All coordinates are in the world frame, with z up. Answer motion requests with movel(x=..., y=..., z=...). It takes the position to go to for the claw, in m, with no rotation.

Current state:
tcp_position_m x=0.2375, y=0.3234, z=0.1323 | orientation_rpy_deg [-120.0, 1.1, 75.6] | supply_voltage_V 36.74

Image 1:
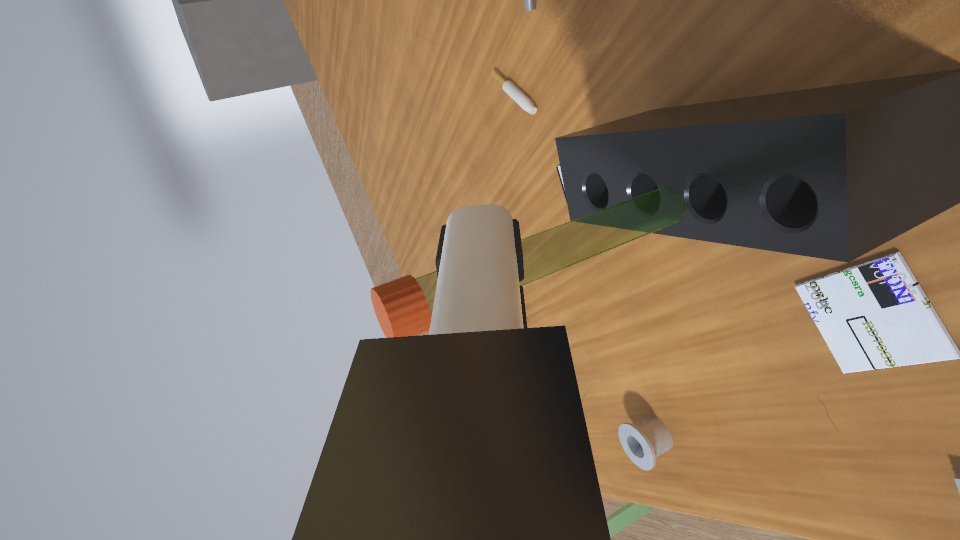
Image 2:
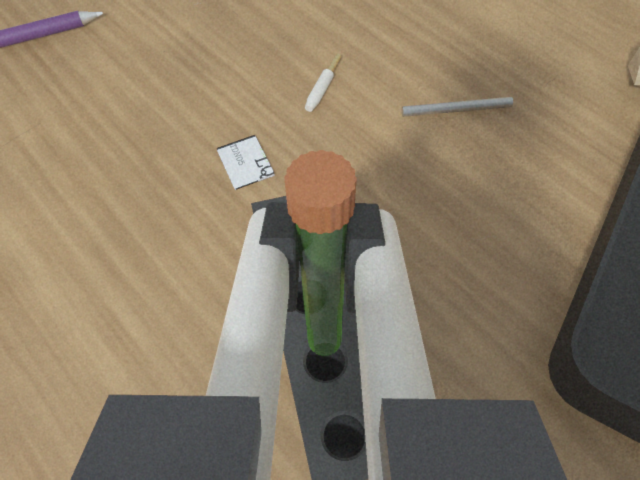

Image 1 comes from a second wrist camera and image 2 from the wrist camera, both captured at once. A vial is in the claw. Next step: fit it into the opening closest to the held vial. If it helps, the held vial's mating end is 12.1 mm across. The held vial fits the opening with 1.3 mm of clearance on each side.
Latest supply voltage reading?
36.74 V
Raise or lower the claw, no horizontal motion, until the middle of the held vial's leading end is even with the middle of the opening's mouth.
movel(x=0.2375, y=0.3234, z=0.1223)
